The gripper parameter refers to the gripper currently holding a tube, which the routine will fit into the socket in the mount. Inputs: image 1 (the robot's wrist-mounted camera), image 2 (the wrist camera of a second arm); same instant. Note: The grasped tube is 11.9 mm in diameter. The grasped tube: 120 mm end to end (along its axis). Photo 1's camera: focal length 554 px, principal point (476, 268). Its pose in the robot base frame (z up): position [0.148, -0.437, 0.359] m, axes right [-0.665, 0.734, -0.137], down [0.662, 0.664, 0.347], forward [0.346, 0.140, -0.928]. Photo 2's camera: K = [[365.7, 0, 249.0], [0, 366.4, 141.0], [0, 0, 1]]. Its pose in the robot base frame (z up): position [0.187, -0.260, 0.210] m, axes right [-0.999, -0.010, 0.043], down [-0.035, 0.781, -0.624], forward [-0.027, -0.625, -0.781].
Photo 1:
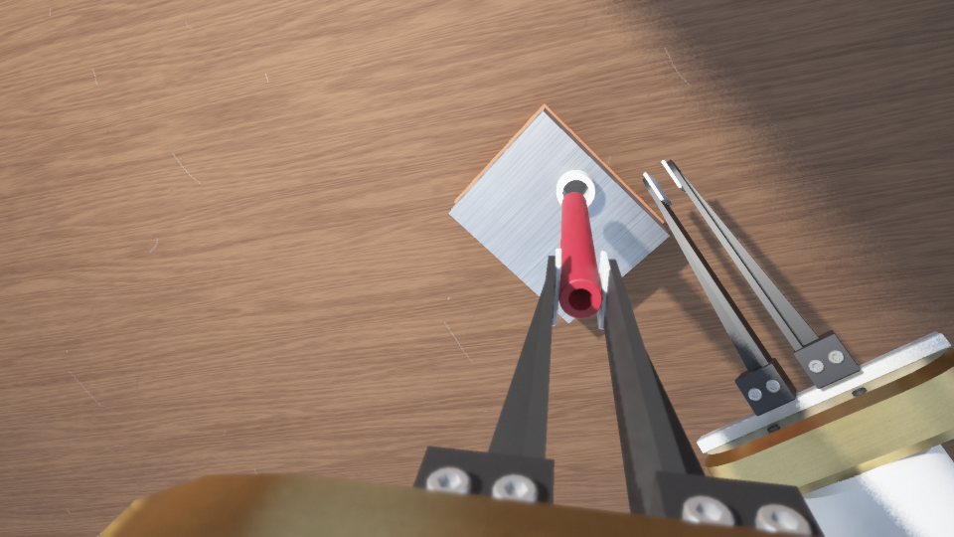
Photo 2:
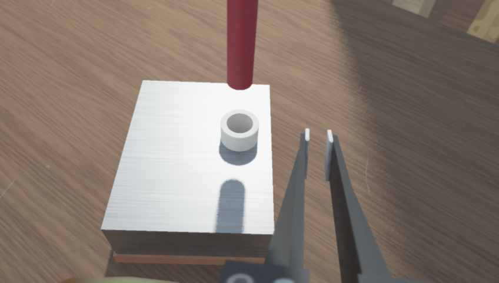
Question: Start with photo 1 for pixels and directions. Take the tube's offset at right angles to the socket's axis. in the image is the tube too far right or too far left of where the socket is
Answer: too far left
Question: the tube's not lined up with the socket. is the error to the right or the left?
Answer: to the left
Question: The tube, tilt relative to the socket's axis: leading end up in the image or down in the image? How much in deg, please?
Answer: 1° down
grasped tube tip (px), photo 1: (574, 204)
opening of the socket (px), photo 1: (575, 192)
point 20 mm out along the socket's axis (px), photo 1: (577, 201)
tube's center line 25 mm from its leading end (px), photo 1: (575, 216)
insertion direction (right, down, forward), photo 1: [0.14, -0.35, 0.93]
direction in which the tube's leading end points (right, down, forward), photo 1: [0.15, -0.33, 0.93]
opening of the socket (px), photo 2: (239, 123)
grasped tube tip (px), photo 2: (239, 81)
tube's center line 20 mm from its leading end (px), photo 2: (241, 45)
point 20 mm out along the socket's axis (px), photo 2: (240, 94)
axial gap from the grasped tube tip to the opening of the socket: 27 mm
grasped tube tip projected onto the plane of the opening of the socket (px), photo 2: (238, 120)
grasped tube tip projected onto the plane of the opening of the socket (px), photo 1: (572, 191)
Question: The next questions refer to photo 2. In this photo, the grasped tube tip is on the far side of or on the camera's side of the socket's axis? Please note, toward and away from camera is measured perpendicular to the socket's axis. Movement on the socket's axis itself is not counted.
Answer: far side
